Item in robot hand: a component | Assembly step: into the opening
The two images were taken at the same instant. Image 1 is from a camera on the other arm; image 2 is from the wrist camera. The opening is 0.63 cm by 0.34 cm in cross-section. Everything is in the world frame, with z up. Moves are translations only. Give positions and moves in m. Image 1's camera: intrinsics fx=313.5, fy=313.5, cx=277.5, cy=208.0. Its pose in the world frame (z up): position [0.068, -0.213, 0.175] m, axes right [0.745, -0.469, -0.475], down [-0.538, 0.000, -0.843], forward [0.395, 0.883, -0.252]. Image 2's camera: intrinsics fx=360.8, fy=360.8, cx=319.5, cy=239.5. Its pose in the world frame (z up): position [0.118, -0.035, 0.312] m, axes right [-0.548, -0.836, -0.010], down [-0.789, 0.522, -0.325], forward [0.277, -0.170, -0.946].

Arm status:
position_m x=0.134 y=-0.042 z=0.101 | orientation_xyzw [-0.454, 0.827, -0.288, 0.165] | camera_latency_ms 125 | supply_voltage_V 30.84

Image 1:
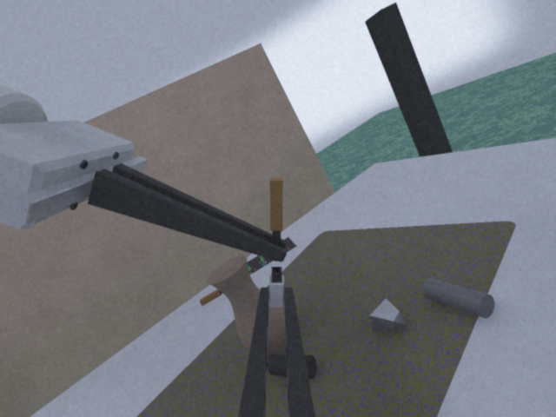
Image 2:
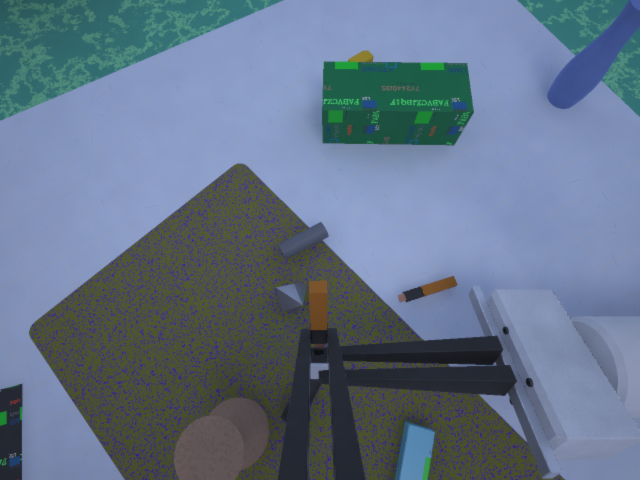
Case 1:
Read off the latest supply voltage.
30.84 V
